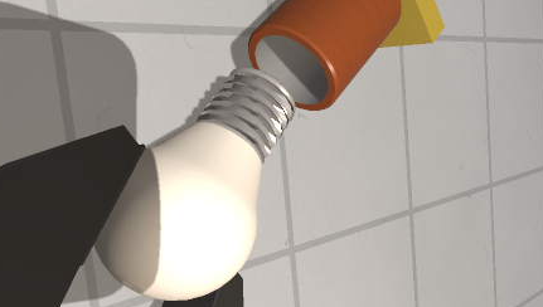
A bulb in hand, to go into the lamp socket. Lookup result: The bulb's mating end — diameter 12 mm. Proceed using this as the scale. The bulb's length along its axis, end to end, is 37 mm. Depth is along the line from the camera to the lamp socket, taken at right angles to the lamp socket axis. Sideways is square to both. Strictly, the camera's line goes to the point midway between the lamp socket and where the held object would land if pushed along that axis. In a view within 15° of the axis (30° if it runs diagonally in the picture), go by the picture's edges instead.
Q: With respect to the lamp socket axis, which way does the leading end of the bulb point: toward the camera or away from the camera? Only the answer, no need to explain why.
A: Toward
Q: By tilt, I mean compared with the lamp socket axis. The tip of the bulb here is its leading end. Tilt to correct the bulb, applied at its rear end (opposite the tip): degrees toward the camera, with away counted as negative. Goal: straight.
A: 4°
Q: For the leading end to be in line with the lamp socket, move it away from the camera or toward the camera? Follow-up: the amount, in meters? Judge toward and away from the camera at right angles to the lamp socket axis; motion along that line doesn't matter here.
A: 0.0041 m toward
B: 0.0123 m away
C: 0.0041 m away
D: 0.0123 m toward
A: A
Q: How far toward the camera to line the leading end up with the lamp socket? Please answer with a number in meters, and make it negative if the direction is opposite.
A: 0.0041
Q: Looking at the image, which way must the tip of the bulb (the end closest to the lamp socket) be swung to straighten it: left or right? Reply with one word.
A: right
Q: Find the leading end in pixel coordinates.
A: (263, 92)
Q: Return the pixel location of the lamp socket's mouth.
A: (291, 71)
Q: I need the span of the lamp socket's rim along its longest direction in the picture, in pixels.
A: 86 px
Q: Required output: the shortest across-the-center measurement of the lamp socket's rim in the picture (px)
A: 51 px
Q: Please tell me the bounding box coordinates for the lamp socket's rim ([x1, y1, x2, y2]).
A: [255, 35, 328, 104]
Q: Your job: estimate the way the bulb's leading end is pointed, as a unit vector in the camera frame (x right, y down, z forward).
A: [0.36, -0.79, 0.50]
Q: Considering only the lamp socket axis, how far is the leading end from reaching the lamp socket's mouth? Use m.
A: 0.0038 m
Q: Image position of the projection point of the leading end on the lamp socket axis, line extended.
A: (278, 85)
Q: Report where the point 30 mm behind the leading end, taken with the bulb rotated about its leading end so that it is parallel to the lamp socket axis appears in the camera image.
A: (140, 228)
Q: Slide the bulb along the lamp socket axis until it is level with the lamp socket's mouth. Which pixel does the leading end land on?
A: (276, 78)
